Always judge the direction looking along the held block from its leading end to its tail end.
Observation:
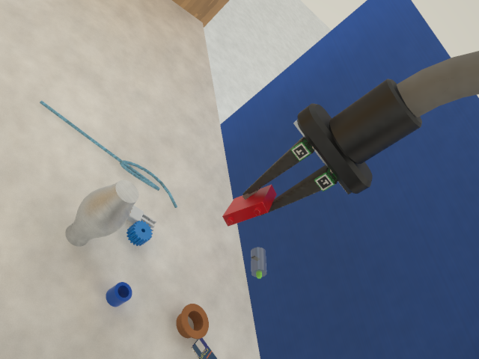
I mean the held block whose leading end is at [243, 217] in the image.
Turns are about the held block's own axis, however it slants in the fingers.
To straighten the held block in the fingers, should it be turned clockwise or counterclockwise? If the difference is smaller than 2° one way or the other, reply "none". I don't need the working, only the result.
counterclockwise
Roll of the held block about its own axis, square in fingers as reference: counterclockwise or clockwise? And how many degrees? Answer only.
13° clockwise
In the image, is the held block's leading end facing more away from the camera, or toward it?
toward
